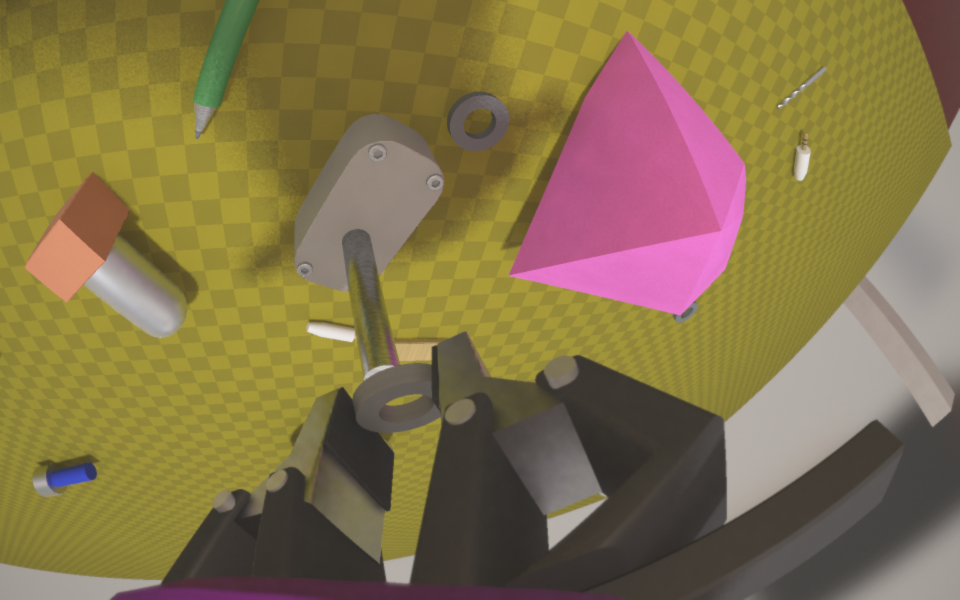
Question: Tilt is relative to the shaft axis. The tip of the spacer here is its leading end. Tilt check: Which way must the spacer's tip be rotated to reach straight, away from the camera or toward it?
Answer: The tip must be rotated 2° away from the camera.
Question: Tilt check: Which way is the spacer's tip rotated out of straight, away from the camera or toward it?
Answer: The tip is rotated 2° toward the camera.
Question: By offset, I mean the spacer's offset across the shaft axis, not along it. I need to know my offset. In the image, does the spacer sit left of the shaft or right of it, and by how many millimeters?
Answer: Right of it, 3.4 mm
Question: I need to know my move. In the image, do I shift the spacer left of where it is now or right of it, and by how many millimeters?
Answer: Left of it, 3.4 mm
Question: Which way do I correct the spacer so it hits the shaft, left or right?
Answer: left
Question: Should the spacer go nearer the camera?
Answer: No
